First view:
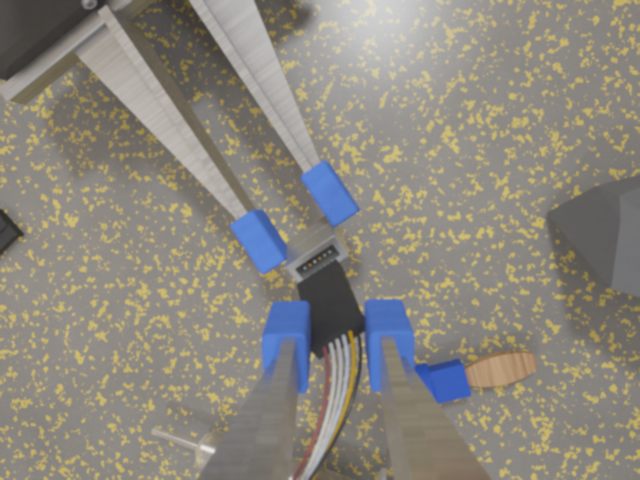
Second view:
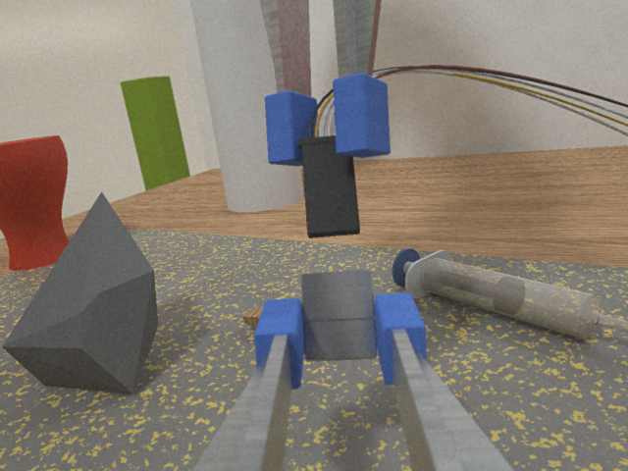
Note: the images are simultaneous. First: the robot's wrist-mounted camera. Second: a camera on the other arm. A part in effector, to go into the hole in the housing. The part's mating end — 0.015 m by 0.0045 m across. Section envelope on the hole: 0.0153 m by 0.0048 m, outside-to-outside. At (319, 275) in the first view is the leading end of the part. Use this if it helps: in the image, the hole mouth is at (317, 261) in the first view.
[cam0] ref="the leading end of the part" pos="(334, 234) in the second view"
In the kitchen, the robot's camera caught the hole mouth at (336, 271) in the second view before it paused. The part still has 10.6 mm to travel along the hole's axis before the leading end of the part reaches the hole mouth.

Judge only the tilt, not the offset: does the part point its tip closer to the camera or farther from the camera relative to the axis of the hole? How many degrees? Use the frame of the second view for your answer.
closer, 11 degrees
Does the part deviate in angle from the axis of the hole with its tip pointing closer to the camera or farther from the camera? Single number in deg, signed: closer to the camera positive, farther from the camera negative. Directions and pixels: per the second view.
+11
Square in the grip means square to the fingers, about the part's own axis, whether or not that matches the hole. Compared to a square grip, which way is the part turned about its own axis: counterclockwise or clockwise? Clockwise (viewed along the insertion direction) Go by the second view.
counterclockwise
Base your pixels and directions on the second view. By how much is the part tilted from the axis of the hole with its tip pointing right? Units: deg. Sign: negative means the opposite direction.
+2
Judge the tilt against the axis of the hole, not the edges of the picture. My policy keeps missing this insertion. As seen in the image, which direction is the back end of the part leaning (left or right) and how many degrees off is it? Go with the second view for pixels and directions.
Left, 2 degrees
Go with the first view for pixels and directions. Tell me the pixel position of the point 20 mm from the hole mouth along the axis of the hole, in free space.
(320, 289)
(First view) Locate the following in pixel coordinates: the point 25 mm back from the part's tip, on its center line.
(336, 326)
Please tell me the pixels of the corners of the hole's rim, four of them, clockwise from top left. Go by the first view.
(294, 269), (332, 243), (340, 254), (302, 279)
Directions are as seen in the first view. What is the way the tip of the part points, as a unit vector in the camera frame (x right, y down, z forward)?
[-0.20, -0.49, 0.85]
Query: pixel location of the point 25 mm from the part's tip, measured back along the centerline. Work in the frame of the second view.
(327, 154)
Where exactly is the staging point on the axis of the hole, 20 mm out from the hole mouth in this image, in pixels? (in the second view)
(332, 201)
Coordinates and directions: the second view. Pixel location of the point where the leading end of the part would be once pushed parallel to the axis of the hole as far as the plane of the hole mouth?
(336, 271)
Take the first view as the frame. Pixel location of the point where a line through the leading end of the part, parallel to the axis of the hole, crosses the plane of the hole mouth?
(317, 262)
